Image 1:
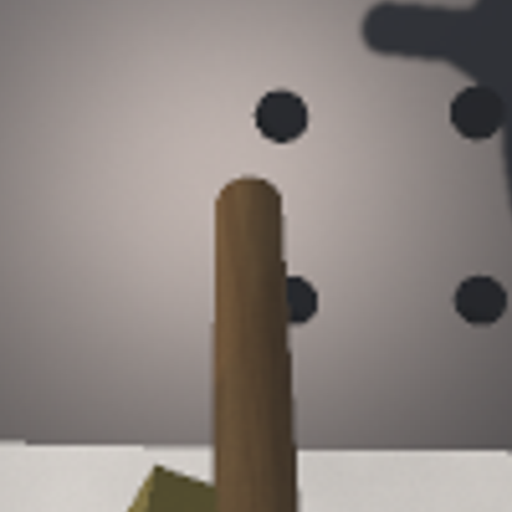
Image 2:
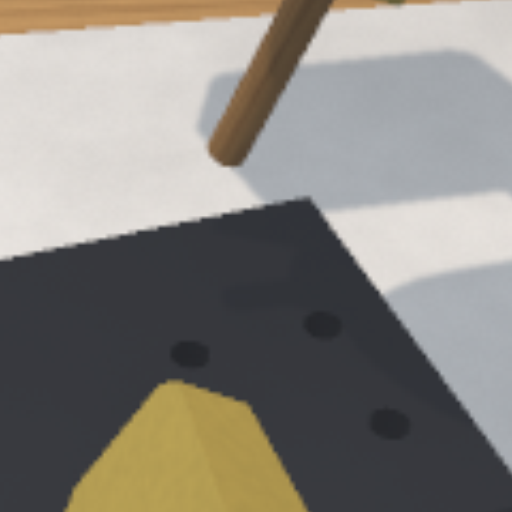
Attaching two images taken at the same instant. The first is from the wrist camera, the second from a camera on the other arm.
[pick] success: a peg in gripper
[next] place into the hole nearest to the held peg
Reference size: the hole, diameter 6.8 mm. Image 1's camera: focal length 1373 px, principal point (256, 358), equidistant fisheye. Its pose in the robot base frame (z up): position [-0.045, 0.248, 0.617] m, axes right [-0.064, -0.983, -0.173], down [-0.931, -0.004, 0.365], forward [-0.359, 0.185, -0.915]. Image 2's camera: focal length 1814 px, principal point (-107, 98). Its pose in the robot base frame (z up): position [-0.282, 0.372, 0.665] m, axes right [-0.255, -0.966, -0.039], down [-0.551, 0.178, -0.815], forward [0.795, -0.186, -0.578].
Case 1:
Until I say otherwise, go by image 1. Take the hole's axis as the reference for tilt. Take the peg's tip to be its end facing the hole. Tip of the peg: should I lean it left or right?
Right.
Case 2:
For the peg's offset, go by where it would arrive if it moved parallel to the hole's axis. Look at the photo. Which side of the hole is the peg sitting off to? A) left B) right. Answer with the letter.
B
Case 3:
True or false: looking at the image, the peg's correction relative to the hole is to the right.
False
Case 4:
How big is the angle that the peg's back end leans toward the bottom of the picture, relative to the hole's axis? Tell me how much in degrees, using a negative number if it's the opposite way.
16.4
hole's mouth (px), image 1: (281, 116)
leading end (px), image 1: (249, 205)
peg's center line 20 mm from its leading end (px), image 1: (251, 333)
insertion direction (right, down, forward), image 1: [0.17, -0.36, 0.91]
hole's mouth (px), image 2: (190, 354)
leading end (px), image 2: (226, 151)
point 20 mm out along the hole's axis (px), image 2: (197, 263)
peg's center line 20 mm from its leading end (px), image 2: (272, 67)
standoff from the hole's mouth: 41.8 mm
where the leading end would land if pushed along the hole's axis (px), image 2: (210, 350)
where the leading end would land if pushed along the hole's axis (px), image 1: (309, 116)
